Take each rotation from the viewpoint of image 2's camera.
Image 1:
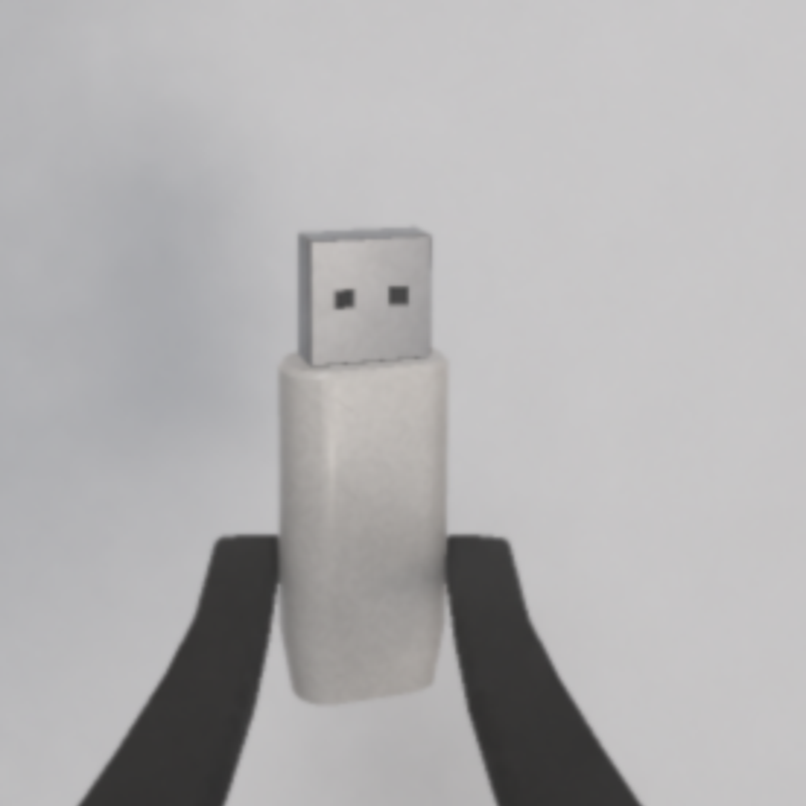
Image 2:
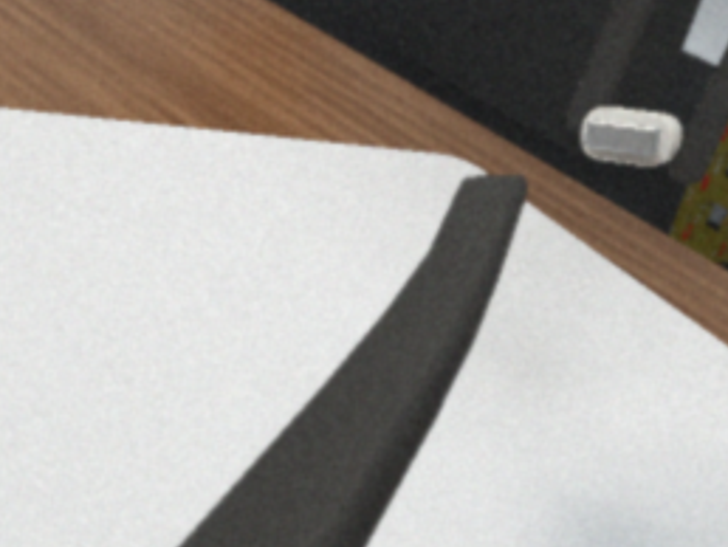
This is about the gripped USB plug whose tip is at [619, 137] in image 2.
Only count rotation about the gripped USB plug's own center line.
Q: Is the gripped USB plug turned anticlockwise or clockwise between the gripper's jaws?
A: anticlockwise

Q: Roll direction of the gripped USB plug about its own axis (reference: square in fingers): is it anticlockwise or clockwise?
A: anticlockwise
